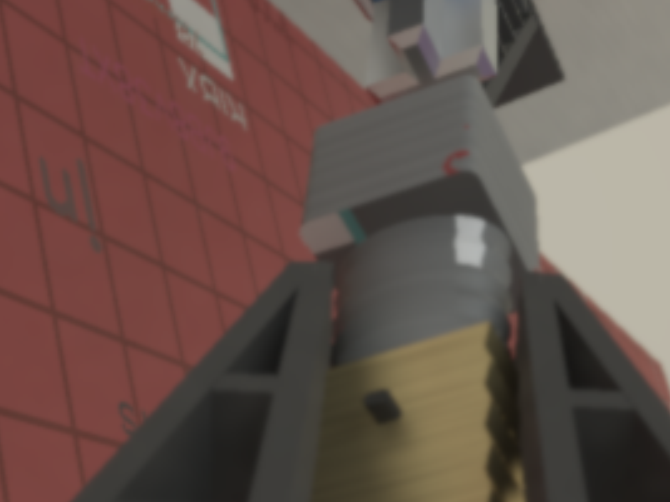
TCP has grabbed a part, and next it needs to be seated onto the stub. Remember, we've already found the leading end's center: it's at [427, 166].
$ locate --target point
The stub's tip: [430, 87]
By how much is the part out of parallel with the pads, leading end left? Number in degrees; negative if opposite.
0
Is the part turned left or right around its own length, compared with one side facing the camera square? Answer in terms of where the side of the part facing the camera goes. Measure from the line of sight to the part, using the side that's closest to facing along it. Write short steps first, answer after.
Across its leading end, its midline runs from [348, 192] to [508, 139]
Square to the camera, that would run from [339, 162] to [514, 170]
So it's rolled about 26° left
So: left
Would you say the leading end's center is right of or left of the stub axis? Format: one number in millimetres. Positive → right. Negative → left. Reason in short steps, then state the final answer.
Leading end at [427, 166], stub at [430, 87]
Gap along the axis ≈ 17.5 mm
Pushed straight on, it lands at [430, 89]
Its miss has a component of 0.2 px left
Scale that way ≈ 7.31 px/mm
Offset = 0.2 / 7.31 = 0.0 mm
So: 0.0
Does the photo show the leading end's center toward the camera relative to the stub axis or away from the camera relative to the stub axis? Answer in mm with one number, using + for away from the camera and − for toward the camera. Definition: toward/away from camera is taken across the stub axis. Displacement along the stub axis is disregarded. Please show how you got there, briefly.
Leading end at [427, 166], stub at [430, 87]
Gap along the axis ≈ 17.5 mm
Pushed straight on, it lands at [430, 89]
Its miss has a component of 2.0 px away from the camera
Scale that way ≈ 6.09 px/mm
Offset = 2.0 / 6.09 = 0.3 mm
So: +0.3
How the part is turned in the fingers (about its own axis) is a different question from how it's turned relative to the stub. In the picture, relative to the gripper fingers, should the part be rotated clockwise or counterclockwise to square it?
It should be rotated clockwise.
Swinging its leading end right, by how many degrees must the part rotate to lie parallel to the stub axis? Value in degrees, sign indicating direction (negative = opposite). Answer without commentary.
0
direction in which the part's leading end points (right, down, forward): [0.02, -0.65, 0.76]
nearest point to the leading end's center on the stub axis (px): [427, 164]
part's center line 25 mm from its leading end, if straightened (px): [421, 297]
